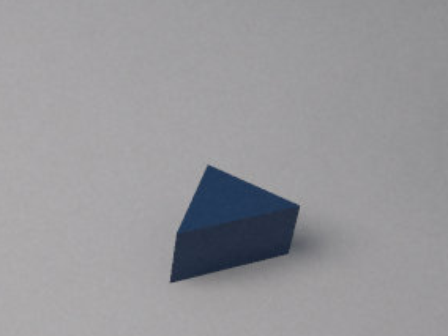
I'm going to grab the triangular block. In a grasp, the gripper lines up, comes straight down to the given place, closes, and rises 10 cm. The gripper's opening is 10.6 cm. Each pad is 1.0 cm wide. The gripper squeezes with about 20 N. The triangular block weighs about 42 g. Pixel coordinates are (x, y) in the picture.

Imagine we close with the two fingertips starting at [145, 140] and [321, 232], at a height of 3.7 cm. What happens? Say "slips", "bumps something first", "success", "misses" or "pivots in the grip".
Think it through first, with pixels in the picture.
Way in: clear.
Between the pads: nothing. They close 0.8 cm short of it.
Answer: misses
